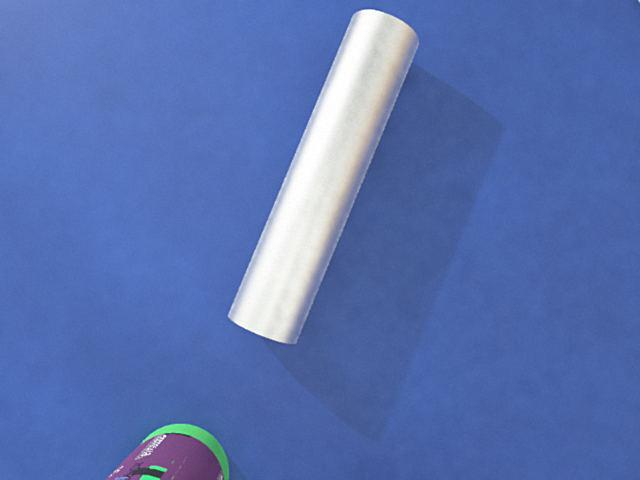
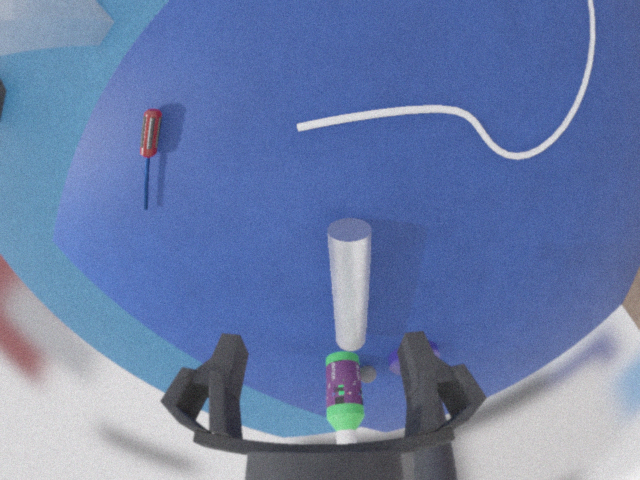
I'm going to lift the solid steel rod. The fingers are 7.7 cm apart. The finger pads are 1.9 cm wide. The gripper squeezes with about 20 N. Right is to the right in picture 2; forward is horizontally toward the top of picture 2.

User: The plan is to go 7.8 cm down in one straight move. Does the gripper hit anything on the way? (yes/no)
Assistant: no
